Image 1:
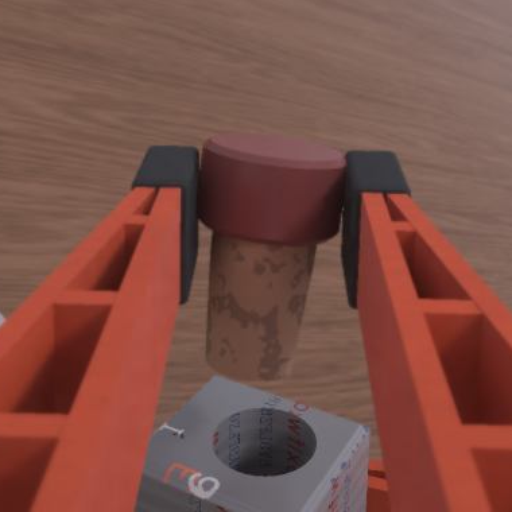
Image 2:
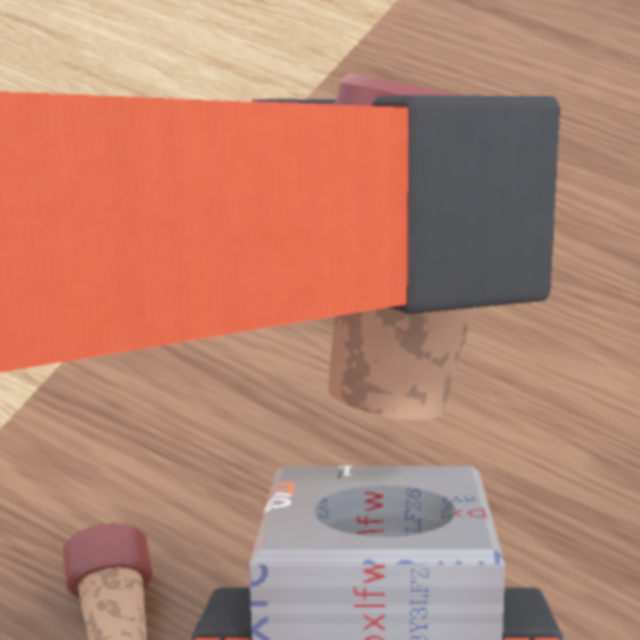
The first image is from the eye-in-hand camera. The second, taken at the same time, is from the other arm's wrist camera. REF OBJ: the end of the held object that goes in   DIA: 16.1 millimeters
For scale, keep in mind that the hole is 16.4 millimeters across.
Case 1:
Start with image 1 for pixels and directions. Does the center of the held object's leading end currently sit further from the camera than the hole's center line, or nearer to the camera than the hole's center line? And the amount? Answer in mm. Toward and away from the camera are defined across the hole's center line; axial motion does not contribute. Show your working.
Image 1: leading end at [248, 361], hole at [264, 440]
Image 2: leading end at [385, 399], hole at [385, 509]
Let g be the gap along the axis, d the offset away from image 1's camera, and s the offset to the right in image 1
s ≈ -2.7 mm
In image 1 it looks 10.9 mm out along the axis: 0.81 g + 0.59 d + 0.01 s = 10.9
In image 2 it looks 0.1 mm across the axis (right is positive): 0.88 d + 0.48 s = 0.1
Solving: g = 12.3 mm, d = 1.6 mm
Answer: further, 1.6 mm

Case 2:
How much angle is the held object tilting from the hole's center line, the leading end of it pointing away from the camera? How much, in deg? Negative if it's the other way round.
-9

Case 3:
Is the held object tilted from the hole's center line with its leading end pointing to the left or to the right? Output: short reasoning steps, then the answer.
Leading end at [248, 361]
30 mm back along its center line: [273, 170]
If it were straight, that would be at [252, 177]
The difference has a component of 21.0 px to the right
At about 6.6 px/mm, that's 21.0 / 6.6 = 3.2 mm
Its tail end leans asin(3.2 / 30) = 6° that way, so its leading end points to the left
Answer: left
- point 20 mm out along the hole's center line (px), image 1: [267, 321]
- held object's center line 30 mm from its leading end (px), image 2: [439, 130]
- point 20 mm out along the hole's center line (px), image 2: [385, 338]
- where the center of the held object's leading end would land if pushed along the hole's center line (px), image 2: [385, 499]
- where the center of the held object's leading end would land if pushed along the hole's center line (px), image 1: [246, 433]
